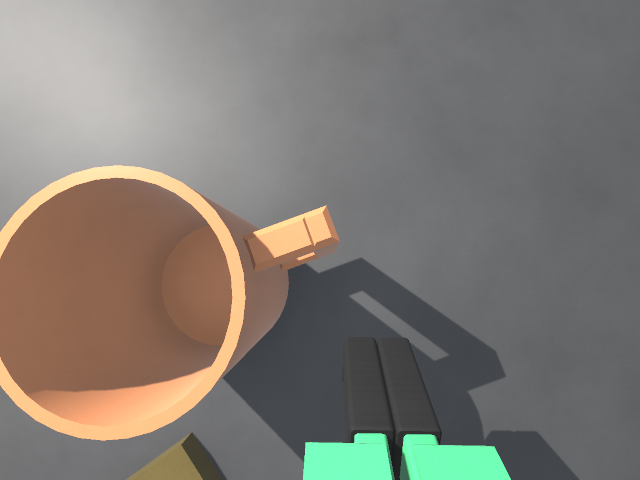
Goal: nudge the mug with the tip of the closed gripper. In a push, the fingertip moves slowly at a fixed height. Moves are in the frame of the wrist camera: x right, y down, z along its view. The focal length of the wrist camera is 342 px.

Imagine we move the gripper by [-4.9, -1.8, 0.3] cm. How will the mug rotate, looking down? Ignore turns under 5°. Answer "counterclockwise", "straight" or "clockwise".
straight

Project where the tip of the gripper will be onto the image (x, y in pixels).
[230, 304]

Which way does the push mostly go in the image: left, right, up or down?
left

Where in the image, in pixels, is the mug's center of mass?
[206, 282]

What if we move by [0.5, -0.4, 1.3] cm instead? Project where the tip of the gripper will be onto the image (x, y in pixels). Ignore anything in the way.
[383, 335]

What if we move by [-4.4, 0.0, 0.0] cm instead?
[244, 359]

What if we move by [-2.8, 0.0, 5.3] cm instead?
[300, 321]

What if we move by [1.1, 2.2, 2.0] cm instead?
[393, 396]
